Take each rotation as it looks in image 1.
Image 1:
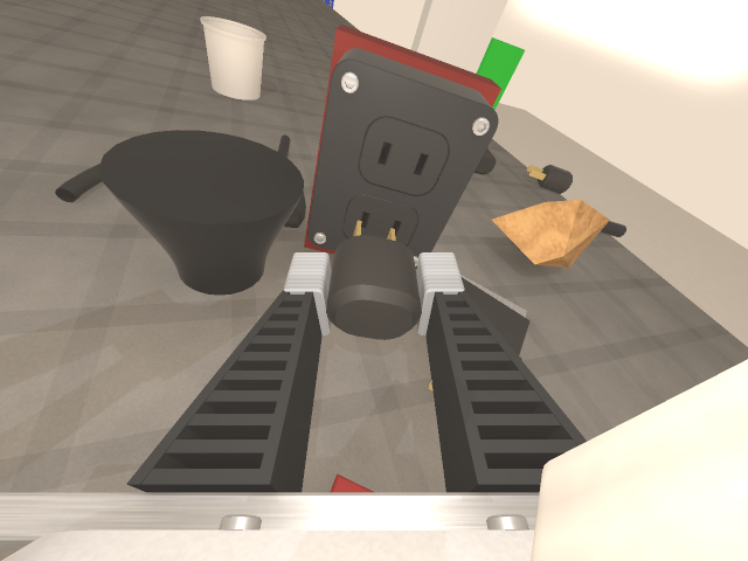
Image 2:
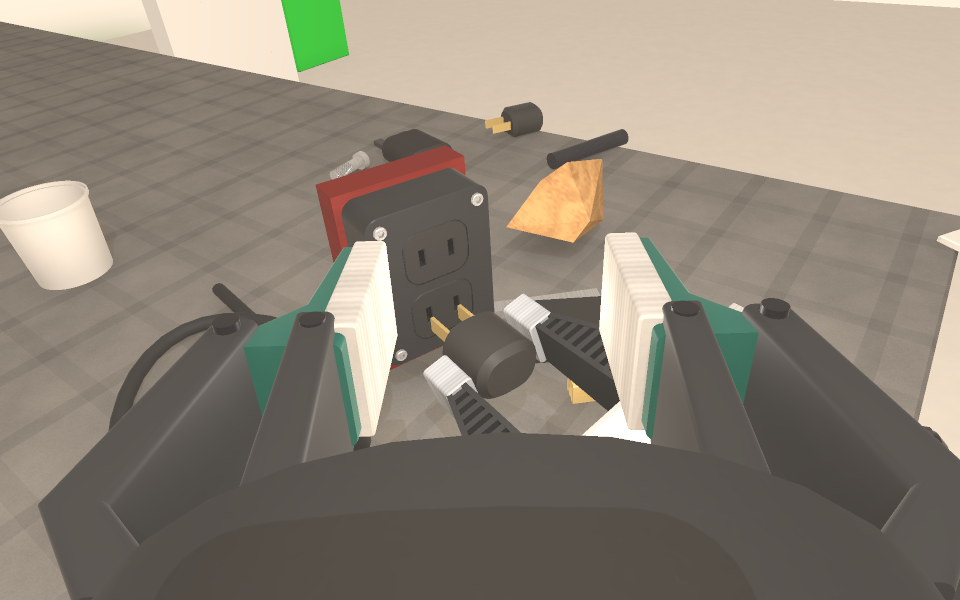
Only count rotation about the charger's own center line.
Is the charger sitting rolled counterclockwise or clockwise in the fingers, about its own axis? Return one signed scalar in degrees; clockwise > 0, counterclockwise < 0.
15.8
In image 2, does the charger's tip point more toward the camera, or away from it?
Away
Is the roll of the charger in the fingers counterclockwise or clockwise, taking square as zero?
Clockwise
